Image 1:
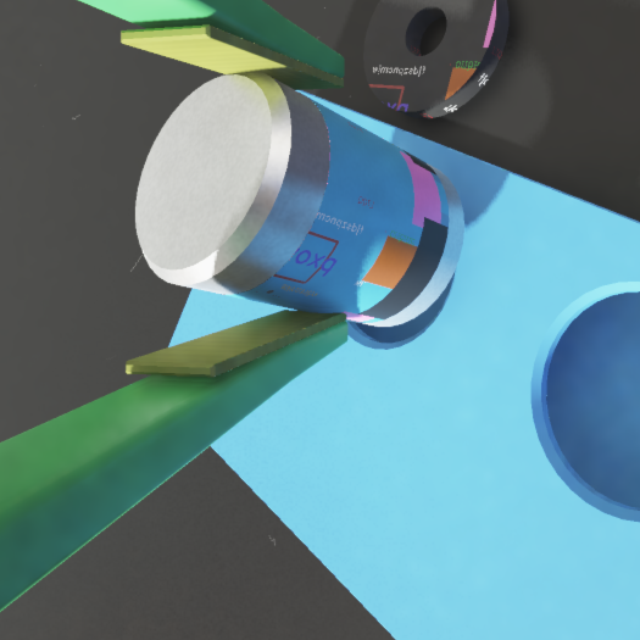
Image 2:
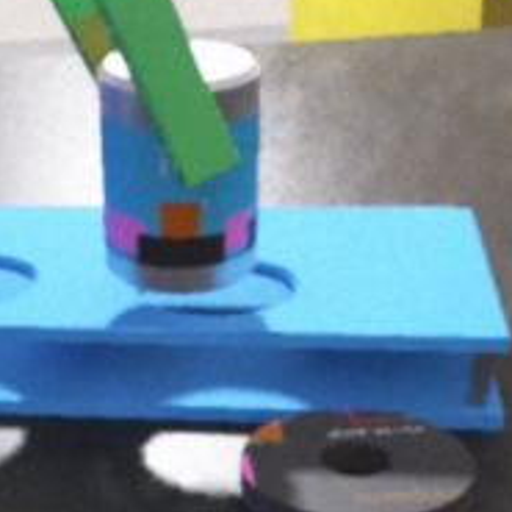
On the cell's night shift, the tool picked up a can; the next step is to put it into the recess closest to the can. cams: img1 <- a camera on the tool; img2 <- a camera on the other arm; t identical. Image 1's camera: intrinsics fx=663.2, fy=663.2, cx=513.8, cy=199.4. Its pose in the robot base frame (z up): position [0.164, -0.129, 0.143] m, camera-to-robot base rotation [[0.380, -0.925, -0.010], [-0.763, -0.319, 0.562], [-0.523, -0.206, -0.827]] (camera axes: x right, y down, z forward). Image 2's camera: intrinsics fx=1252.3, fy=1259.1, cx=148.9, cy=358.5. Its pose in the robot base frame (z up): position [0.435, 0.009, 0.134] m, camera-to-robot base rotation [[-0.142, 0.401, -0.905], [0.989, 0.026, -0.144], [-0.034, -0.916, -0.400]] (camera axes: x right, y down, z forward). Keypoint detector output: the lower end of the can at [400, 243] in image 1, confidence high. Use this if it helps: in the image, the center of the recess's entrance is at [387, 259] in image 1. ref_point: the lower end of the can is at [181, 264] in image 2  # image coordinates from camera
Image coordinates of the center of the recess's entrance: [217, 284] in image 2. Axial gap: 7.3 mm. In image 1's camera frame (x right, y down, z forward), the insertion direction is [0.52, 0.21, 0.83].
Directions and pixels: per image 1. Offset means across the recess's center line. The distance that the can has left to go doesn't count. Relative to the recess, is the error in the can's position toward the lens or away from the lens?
Toward the lens
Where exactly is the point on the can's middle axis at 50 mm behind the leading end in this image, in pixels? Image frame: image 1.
[204, 170]
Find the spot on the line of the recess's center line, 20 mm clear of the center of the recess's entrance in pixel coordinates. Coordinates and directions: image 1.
[324, 247]
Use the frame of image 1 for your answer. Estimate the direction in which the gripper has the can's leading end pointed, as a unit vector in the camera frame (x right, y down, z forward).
[0.50, 0.29, 0.81]
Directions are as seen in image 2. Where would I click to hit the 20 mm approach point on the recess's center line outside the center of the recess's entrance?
[216, 208]
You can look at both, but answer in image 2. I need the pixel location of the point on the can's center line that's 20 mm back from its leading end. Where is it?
[180, 188]
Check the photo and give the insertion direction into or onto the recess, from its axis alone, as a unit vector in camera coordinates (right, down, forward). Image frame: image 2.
[0.03, 0.92, 0.40]
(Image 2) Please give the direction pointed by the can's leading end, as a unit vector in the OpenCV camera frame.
[0.02, 0.88, 0.48]
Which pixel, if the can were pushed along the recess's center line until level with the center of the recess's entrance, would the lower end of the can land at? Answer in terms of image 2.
[181, 292]
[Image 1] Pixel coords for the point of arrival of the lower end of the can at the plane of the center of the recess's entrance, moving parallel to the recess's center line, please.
[421, 248]
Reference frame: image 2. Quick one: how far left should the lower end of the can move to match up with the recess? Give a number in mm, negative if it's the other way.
-9.0
